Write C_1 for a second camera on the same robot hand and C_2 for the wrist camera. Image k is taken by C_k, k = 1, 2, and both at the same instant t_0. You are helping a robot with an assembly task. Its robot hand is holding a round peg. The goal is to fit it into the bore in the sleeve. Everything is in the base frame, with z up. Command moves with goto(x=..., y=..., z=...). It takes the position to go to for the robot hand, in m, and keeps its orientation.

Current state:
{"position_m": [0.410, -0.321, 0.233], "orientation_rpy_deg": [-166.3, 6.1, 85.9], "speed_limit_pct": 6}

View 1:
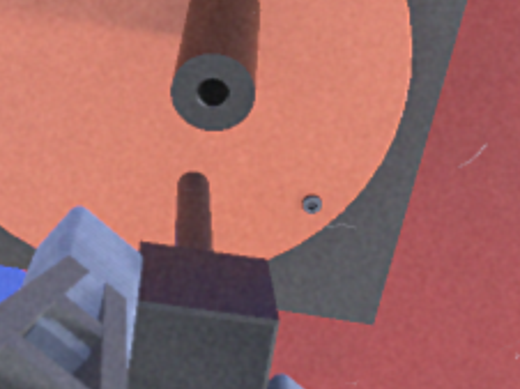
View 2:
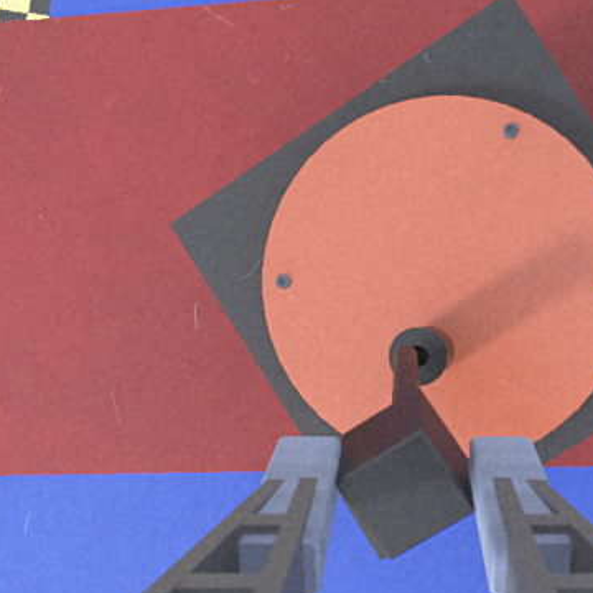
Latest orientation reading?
[-166.3, 6.1, 85.9]
